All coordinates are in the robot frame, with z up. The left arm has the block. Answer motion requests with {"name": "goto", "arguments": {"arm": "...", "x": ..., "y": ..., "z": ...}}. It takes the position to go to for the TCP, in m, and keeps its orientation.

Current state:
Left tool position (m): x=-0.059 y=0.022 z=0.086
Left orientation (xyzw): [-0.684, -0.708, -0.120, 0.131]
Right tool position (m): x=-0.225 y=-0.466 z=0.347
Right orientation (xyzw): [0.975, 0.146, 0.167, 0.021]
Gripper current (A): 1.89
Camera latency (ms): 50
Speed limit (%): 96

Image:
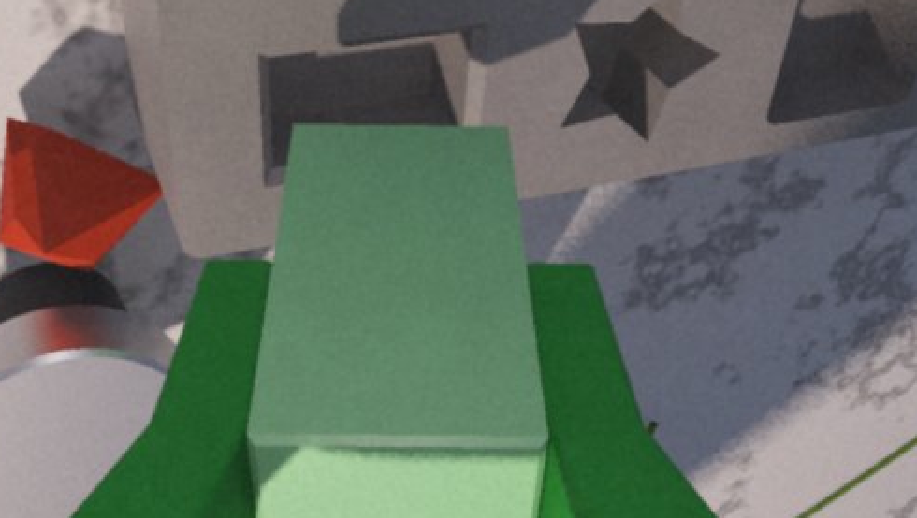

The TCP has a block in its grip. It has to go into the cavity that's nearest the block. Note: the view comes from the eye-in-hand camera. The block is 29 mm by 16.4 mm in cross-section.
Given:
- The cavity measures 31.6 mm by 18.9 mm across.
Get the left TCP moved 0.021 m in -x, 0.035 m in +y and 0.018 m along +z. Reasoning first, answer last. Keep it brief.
Now at x=-0.059 y=0.022 z=0.086
Move by x=-0.021 y=0.035 z=0.018
x: -0.059 - 0.021 = -0.080
y: 0.022 + 0.035 = 0.057
z: 0.086 + 0.018 = 0.104
So: {"name": "goto", "arguments": {"arm": "left", "x": -0.080, "y": 0.057, "z": 0.104}}
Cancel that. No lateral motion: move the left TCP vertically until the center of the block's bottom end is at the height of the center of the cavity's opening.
{"name": "goto", "arguments": {"arm": "left", "x": -0.059, "y": 0.022, "z": 0.069}}
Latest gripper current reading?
1.89 A
